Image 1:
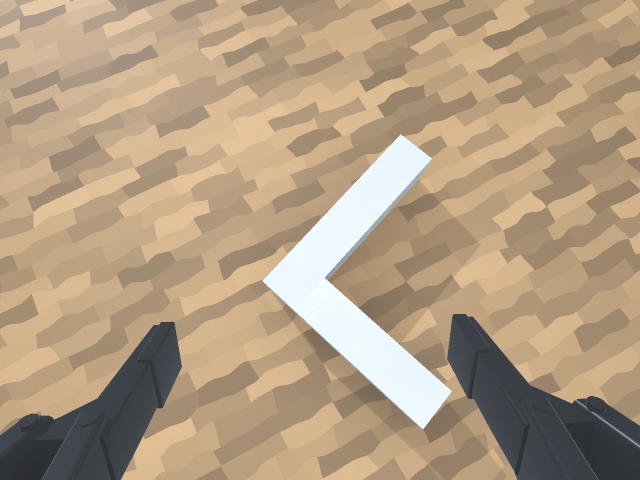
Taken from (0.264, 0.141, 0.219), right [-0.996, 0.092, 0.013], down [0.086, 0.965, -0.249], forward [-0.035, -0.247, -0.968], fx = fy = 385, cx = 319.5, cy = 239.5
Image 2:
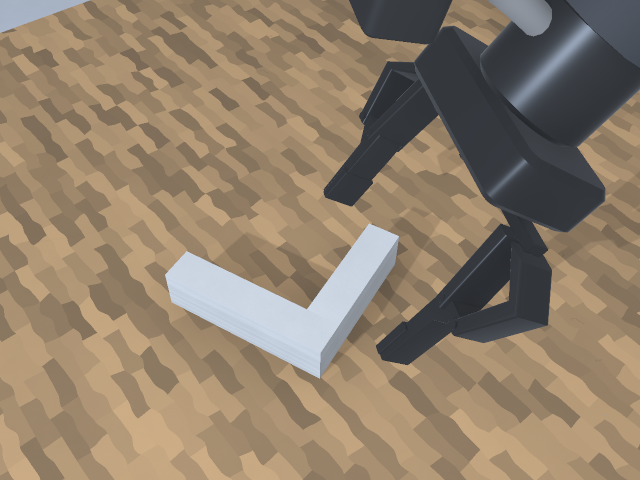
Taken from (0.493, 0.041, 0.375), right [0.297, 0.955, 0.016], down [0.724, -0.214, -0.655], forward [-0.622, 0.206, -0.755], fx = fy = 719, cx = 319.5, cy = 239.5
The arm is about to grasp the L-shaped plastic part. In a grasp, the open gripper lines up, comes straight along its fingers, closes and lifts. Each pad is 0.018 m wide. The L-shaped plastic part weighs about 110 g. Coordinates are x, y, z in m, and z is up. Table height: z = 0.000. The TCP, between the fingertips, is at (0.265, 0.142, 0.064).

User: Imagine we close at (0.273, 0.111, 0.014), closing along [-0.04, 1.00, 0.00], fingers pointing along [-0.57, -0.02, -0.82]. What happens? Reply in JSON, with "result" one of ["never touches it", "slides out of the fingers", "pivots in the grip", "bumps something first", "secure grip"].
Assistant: {"result": "slides out of the fingers"}
